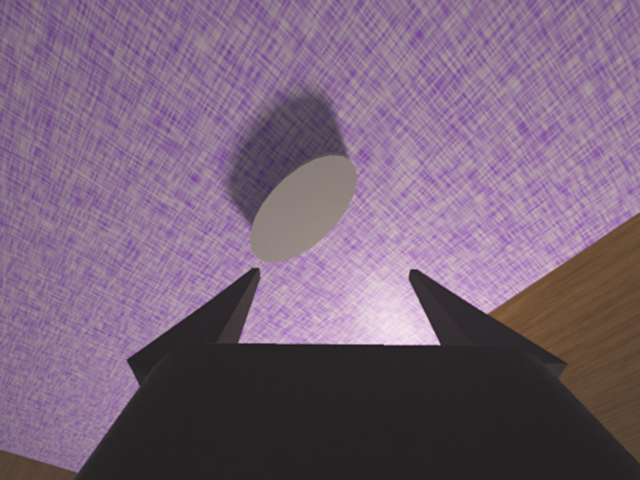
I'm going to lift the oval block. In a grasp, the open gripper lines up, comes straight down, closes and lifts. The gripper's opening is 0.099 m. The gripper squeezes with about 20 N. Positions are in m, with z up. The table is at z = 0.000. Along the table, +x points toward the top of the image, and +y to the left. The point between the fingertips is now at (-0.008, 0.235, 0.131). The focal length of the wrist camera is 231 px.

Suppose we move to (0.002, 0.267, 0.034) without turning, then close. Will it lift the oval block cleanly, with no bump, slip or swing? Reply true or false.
false

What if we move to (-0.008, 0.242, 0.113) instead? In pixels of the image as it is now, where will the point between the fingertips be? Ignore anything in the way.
(323, 258)

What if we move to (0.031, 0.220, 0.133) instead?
(362, 217)

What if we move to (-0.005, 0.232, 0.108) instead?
(337, 252)

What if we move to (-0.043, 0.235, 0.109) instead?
(332, 294)
